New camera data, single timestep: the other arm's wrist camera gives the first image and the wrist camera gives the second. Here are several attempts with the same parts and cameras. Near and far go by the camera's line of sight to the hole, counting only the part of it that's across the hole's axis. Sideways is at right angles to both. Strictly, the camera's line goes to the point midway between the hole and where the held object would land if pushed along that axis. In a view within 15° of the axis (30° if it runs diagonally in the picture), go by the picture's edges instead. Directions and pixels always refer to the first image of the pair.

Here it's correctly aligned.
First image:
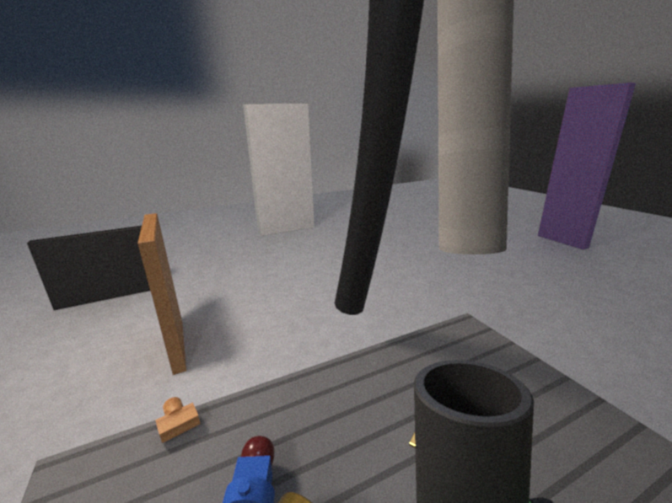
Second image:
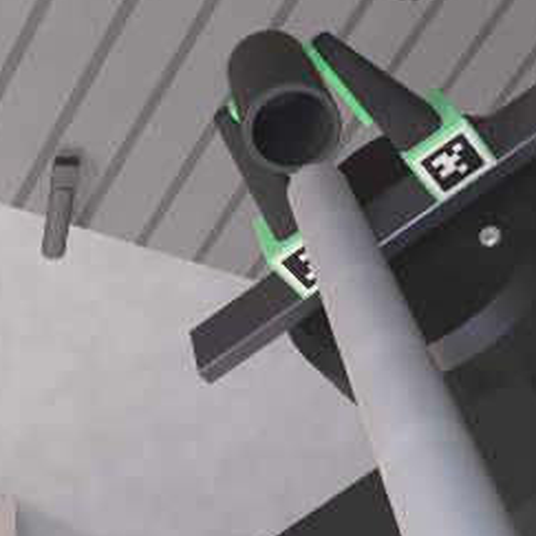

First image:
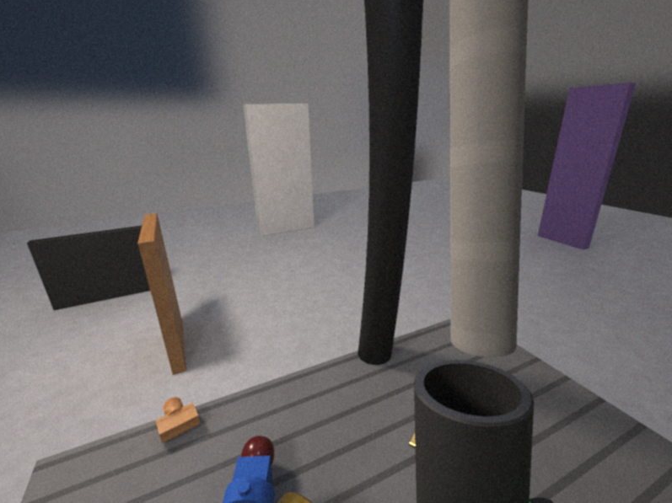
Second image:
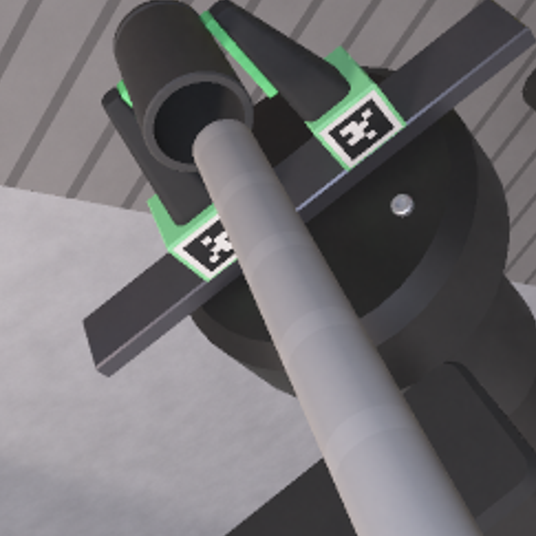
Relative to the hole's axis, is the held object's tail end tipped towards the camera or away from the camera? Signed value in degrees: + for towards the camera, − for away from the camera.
0.0
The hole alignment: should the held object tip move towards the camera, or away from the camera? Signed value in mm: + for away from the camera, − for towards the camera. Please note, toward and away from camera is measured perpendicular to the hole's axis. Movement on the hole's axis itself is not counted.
0.0
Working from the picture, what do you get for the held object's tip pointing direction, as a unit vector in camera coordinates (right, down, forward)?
[0.06, 0.98, 0.17]

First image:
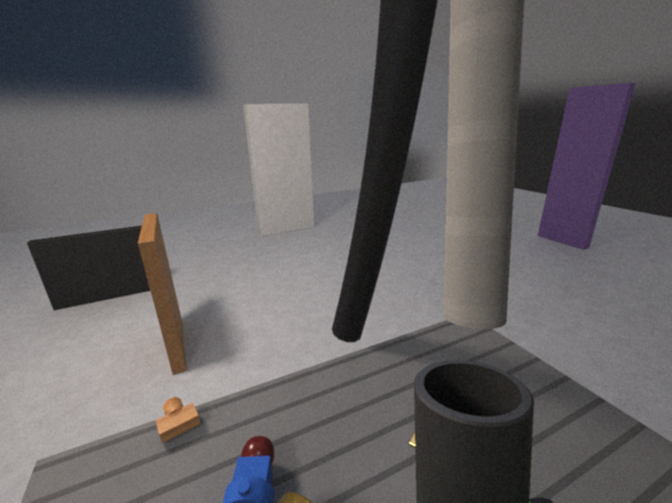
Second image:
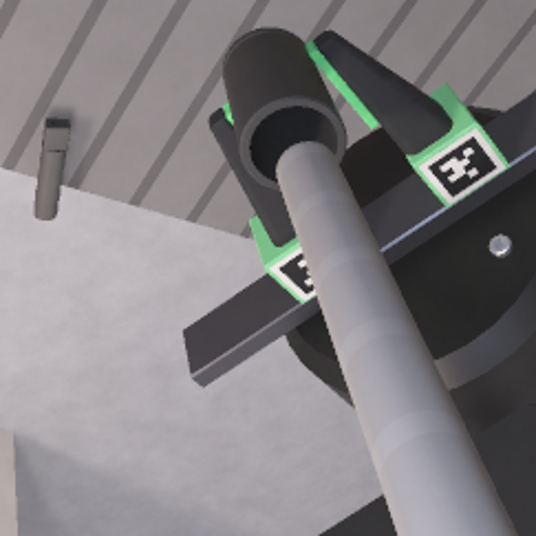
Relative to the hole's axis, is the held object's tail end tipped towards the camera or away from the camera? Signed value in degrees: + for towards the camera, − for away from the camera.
-1.1
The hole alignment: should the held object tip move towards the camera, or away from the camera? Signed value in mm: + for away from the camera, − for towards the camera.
-2.4
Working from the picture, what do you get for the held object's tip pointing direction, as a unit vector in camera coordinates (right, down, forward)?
[0.03, 0.99, 0.16]

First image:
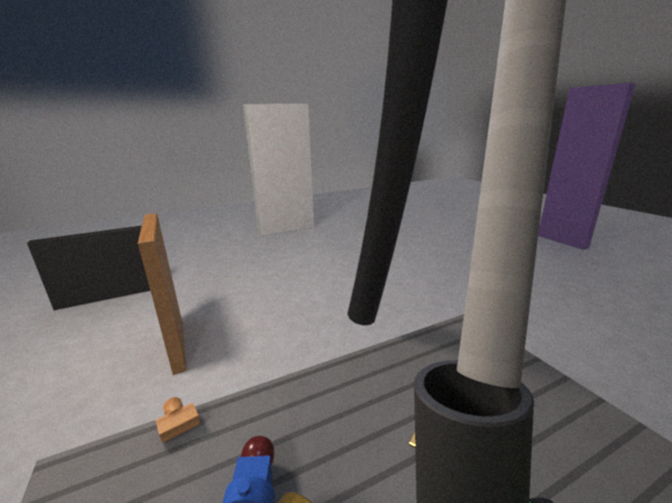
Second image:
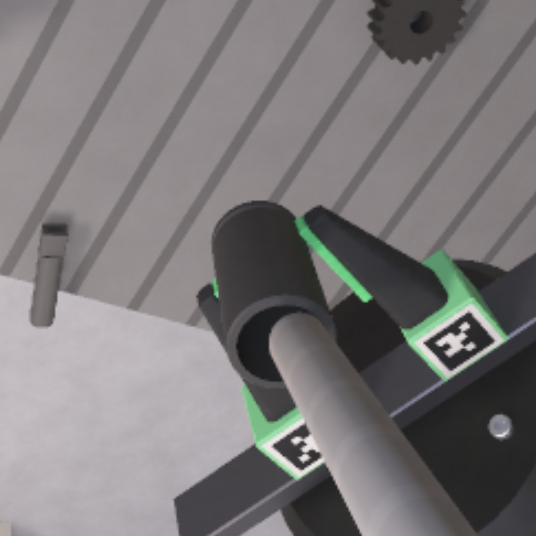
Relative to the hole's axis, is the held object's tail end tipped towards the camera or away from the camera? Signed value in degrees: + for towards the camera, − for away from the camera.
-17.6
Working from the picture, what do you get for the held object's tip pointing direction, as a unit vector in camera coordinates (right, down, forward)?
[-0.16, 0.99, -0.07]

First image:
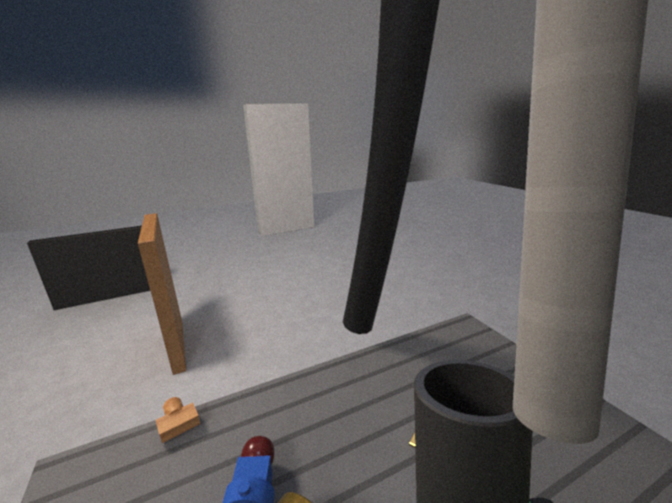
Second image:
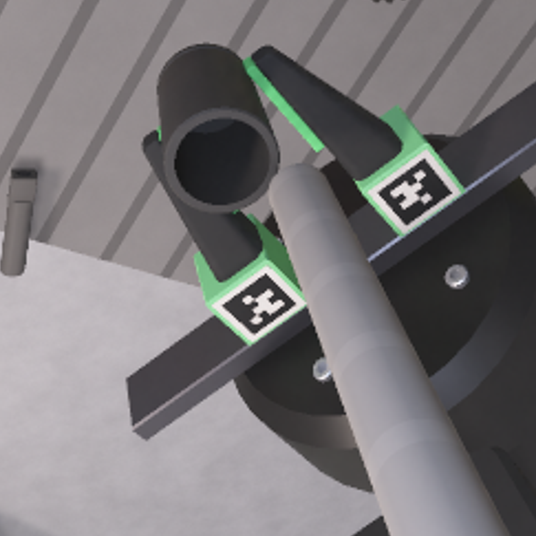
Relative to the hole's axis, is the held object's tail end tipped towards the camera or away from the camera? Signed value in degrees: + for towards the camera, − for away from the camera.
0.2
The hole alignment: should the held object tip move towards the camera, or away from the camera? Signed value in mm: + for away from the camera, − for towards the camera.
6.7
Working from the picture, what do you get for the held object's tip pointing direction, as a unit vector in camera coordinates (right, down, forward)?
[0.05, 0.98, 0.18]

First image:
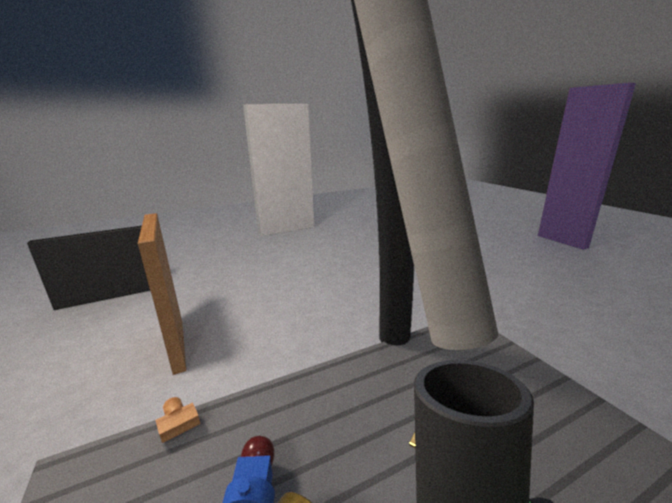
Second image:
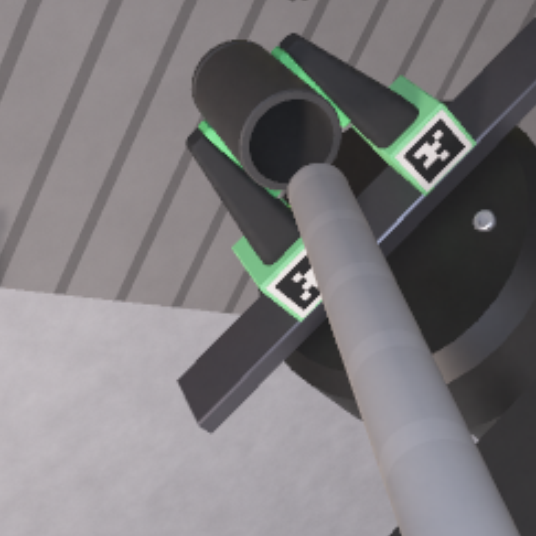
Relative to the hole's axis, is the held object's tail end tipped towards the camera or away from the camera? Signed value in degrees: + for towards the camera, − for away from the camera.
-1.6
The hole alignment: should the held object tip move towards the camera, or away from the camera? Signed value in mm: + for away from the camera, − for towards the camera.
4.3
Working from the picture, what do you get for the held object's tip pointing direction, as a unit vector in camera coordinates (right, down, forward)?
[0.24, 0.97, 0.07]
